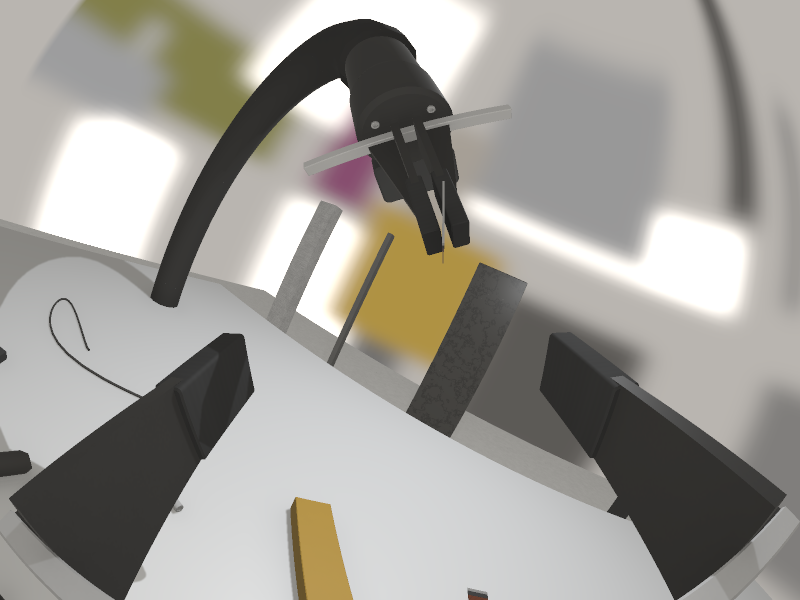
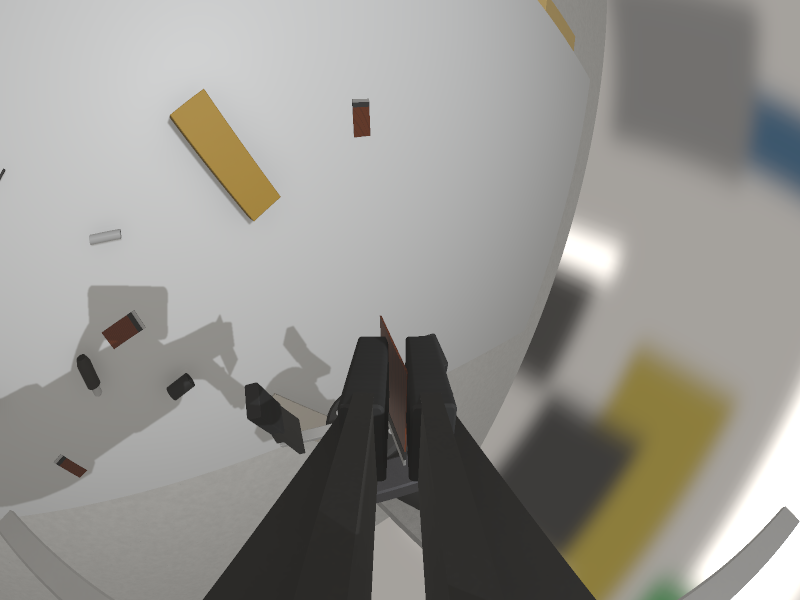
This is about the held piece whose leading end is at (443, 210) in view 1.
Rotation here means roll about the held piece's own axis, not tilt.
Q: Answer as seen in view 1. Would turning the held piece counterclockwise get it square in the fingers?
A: yes
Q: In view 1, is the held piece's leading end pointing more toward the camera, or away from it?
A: toward
